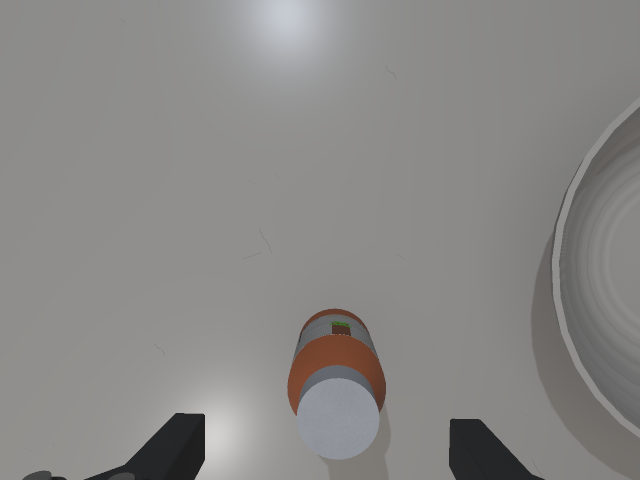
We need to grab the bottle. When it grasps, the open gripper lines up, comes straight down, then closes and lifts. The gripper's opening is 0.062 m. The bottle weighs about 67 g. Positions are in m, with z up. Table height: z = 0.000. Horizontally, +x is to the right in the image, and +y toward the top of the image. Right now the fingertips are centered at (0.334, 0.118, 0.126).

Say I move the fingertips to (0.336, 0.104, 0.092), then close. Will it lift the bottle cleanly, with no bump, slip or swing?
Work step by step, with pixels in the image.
Open fingertips: (242, 428) and (429, 432)
Their height above the table: 0.092 m
Way in: clear.
Between the pads: nothing. They close 0.003 m short of it.
Answer: No

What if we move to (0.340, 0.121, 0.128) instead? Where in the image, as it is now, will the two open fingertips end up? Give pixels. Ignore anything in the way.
(228, 429) and (479, 435)

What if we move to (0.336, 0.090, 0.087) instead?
(243, 460) and (423, 464)
